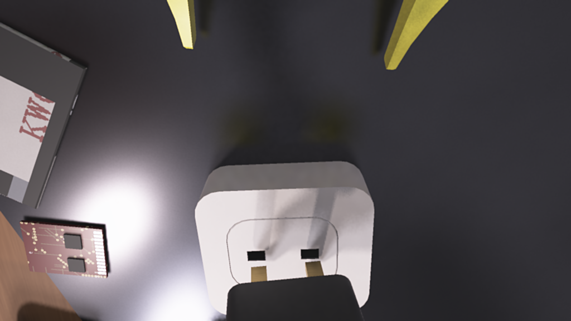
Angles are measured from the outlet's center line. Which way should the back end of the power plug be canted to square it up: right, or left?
It should be canted left.

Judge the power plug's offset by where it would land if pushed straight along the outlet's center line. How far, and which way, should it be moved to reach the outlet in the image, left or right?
1.2 mm left

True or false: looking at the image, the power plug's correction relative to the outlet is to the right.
False

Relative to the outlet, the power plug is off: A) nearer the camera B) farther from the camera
B
